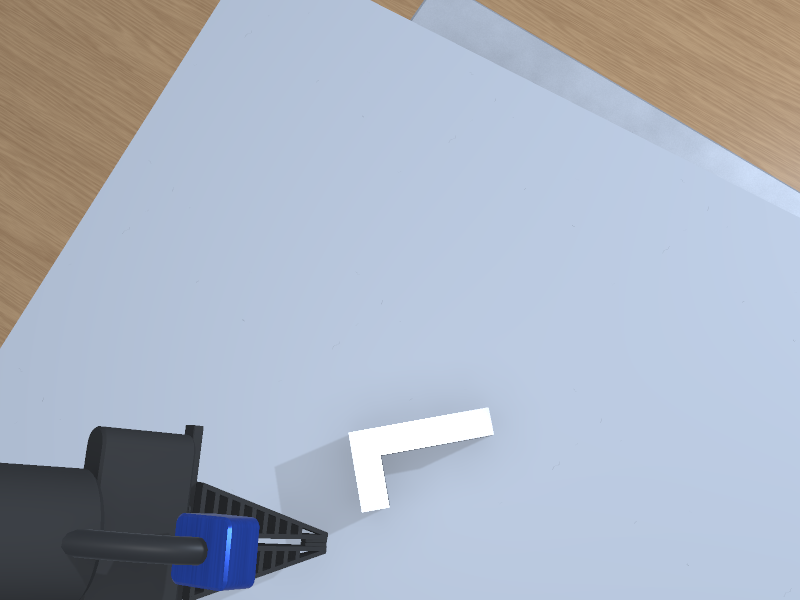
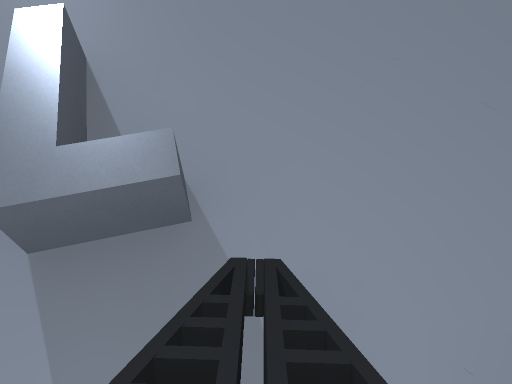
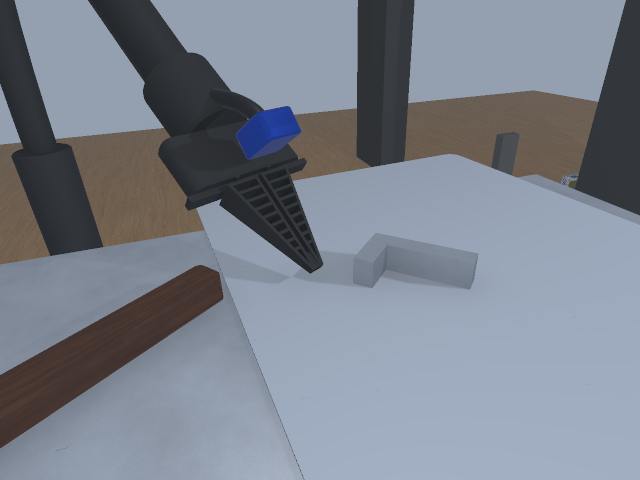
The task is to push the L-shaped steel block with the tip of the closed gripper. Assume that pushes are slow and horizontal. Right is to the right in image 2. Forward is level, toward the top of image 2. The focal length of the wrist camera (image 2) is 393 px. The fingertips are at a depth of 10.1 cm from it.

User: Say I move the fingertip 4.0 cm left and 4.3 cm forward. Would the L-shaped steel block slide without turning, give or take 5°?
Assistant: No.
